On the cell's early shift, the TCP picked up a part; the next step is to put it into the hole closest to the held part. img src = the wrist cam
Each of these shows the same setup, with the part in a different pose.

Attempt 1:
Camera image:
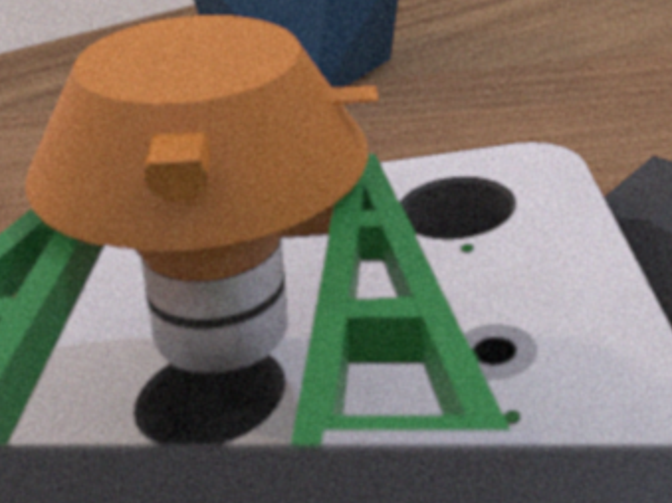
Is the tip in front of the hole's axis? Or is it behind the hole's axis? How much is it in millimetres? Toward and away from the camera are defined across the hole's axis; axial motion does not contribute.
behind, 4.3 mm

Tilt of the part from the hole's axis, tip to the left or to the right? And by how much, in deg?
left, 5°

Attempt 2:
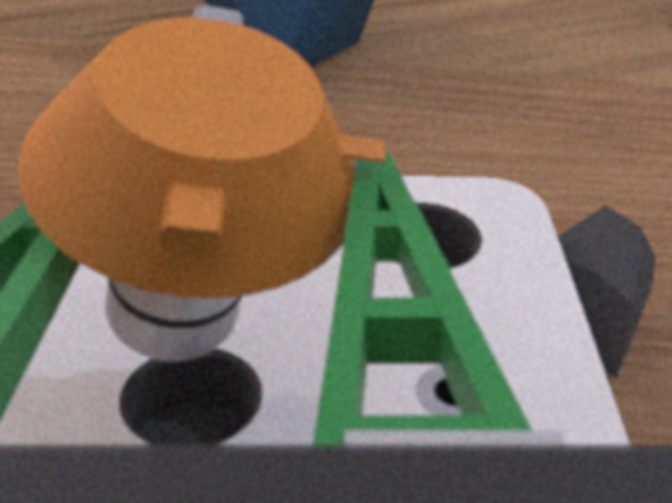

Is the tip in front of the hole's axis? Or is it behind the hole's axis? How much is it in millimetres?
behind, 2.1 mm

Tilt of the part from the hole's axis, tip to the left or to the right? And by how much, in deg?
left, 8°

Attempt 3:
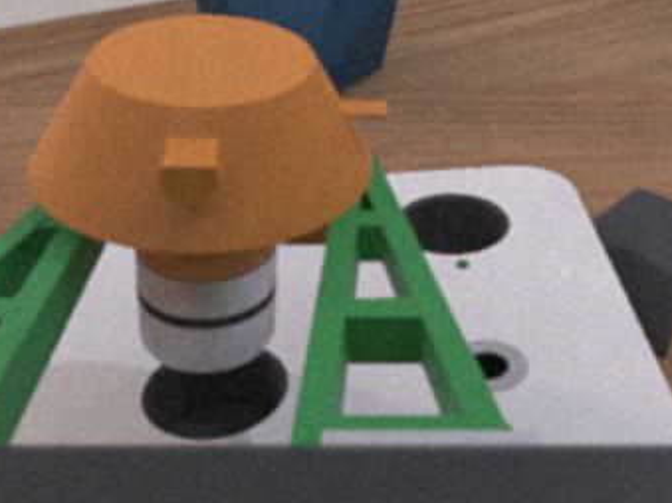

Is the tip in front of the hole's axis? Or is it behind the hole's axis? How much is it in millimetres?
0.0 mm

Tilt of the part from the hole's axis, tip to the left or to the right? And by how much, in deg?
left, 5°

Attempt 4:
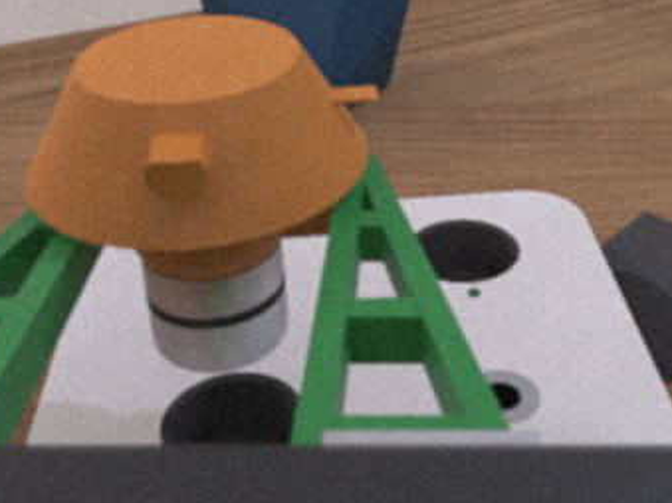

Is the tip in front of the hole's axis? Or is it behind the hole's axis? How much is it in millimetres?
0.0 mm

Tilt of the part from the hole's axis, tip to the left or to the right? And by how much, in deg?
0°

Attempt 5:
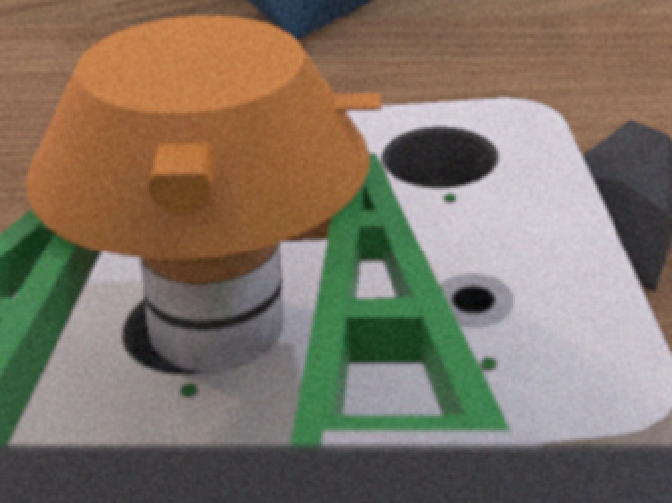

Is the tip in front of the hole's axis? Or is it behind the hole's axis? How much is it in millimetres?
in front, 2.4 mm

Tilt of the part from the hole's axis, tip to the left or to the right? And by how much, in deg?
left, 2°

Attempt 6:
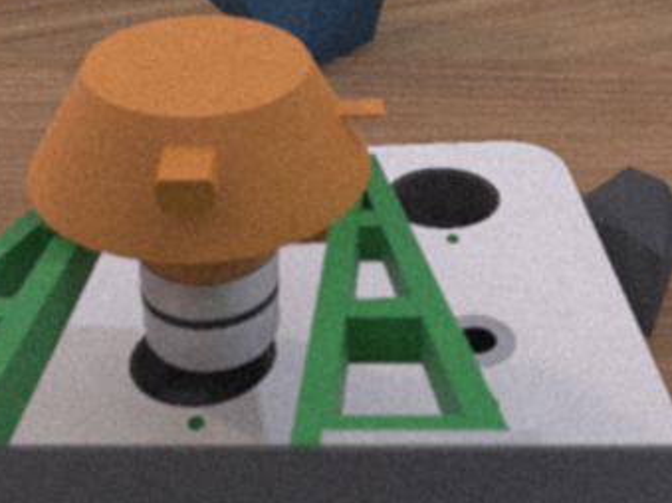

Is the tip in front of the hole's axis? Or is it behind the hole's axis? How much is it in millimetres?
in front, 1.1 mm

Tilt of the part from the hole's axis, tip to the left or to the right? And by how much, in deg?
left, 2°

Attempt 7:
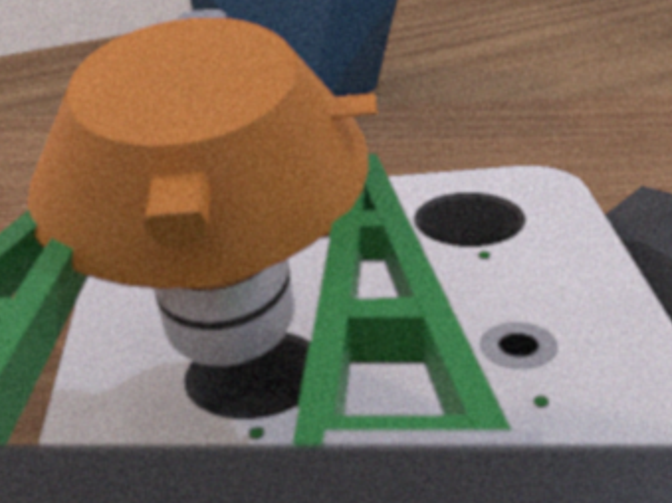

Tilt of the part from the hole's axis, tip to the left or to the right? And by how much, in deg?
right, 3°

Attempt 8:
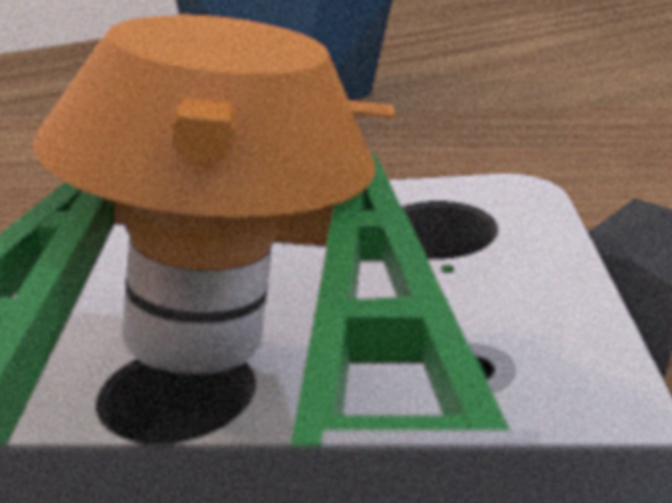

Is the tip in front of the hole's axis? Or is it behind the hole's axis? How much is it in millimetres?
behind, 4.4 mm

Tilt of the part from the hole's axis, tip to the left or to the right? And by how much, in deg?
left, 10°
